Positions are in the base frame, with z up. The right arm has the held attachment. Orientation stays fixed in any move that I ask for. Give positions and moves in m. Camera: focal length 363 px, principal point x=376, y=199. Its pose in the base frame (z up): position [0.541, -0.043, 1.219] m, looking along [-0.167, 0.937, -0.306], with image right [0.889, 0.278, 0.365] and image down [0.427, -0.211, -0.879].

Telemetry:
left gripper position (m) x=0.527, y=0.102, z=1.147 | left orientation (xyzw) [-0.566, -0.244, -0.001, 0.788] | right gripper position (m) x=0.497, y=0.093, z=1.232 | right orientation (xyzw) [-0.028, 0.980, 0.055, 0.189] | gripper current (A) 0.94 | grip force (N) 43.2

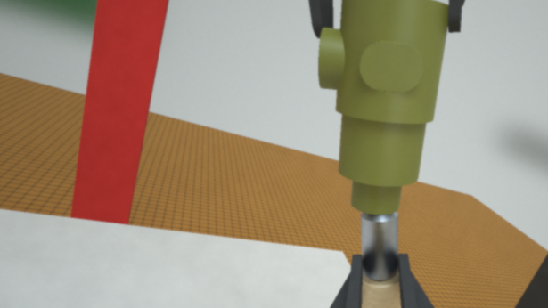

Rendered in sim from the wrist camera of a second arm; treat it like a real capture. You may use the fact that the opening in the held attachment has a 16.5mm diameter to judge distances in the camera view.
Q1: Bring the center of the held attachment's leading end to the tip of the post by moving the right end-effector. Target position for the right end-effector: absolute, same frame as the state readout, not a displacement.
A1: x=0.500, y=0.093, z=1.231
